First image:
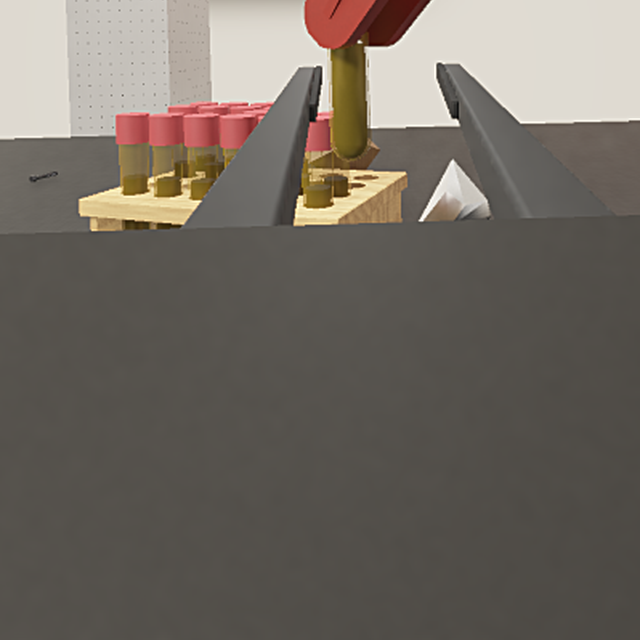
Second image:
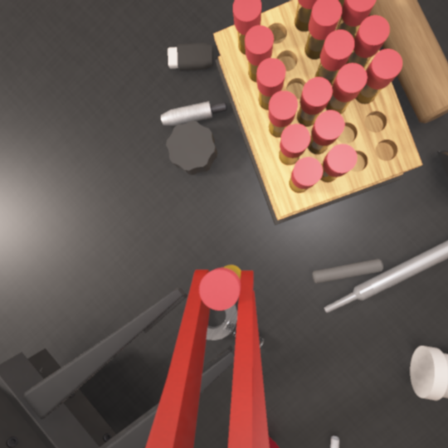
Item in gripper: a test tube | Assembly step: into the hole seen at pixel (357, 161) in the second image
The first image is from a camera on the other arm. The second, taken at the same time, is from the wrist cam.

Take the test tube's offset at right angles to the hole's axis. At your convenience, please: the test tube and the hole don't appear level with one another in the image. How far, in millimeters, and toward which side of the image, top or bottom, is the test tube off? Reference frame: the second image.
Toward the bottom, 61.4 mm

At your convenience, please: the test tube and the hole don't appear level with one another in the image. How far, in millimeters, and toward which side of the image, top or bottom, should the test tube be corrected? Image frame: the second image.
Toward the top, 61.4 mm

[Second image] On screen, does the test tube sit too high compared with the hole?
No

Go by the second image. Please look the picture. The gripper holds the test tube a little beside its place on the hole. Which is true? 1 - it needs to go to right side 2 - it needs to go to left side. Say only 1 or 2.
1

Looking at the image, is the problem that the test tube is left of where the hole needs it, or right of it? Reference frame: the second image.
It's left of it.

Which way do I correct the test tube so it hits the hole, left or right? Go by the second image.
right
